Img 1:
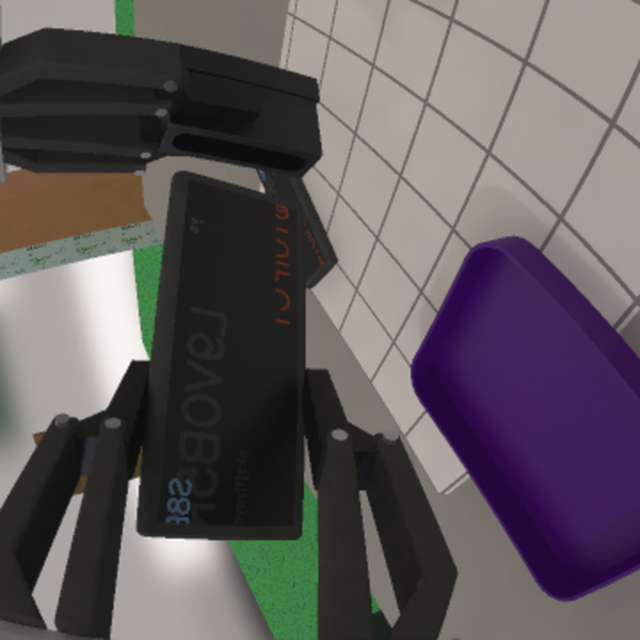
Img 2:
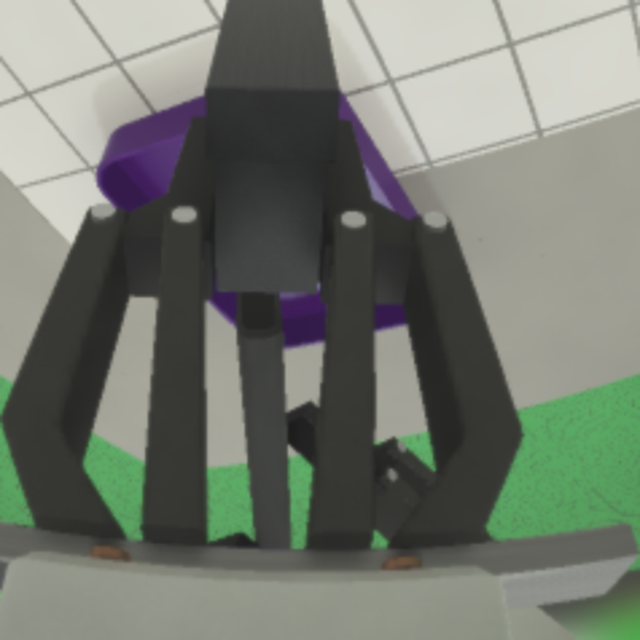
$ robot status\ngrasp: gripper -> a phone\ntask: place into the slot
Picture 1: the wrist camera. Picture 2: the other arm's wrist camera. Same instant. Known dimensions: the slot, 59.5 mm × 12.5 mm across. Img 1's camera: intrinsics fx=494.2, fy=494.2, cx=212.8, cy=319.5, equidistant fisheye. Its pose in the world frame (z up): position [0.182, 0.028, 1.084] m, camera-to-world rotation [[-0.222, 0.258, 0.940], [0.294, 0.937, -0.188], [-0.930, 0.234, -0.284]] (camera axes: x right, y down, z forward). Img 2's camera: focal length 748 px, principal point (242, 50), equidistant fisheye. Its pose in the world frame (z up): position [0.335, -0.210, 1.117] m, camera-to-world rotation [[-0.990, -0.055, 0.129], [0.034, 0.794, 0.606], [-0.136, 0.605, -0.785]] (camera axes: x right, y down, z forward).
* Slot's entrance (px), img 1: (241, 152)
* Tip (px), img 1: (239, 191)
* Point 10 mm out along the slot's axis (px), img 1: (241, 172)
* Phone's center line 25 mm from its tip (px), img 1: (237, 244)
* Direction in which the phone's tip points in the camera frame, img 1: [0.06, -0.93, 0.36]
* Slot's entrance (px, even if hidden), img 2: (269, 207)
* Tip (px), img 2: (256, 266)
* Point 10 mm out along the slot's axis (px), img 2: (268, 241)
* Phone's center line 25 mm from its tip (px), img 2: (261, 343)
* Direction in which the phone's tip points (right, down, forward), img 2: [-0.06, -0.96, -0.26]
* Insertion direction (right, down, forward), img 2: [0.01, -0.94, -0.34]
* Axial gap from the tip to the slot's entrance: 18 mm
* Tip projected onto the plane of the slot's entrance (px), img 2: (258, 207)
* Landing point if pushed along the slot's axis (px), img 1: (239, 156)

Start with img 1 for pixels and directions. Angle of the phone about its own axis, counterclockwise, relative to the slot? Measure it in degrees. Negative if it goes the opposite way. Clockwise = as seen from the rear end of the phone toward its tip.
-3

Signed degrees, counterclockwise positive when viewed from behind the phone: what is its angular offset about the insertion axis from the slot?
-3

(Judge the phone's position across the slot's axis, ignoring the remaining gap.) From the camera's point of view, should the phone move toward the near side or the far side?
Toward the near side.

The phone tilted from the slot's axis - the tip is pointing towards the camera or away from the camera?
Away

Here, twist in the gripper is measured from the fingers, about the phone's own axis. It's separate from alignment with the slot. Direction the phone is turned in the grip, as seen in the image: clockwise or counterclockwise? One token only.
clockwise

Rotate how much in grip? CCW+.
+22°

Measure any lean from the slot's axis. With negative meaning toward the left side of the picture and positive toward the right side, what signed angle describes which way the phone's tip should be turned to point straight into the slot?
-3°

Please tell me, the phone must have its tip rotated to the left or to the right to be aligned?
To the left.
